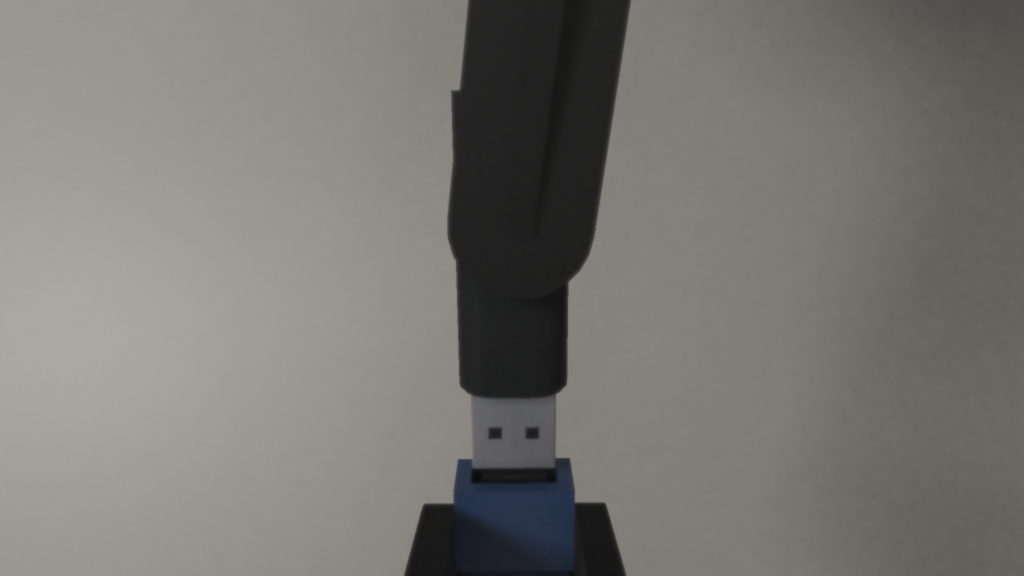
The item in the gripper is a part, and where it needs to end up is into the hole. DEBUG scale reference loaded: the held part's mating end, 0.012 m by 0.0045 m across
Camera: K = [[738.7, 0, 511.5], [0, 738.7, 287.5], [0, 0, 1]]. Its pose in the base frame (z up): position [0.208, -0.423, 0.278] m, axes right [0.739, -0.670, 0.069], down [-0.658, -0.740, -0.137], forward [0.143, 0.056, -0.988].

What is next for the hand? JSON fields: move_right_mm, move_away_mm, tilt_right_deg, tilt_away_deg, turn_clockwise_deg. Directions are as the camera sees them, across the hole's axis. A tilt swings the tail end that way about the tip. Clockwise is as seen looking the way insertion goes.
{"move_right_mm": 0.0, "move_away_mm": 0.0, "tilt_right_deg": 0, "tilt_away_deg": 0, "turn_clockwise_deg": 0}
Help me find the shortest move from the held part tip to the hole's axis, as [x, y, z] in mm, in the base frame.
[0.0, 0.0, 0.0]
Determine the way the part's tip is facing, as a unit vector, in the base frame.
[-0.59, -0.71, -0.39]
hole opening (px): (514, 474)
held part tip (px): (513, 461)
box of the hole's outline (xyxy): [470, 465, 558, 483]
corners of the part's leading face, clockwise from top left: (473, 454), (553, 454), (555, 469), (472, 469)
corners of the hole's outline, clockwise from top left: (472, 466), (555, 465), (558, 483), (470, 483)
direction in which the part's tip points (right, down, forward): [0.01, 0.97, 0.26]
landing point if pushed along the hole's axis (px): (514, 474)
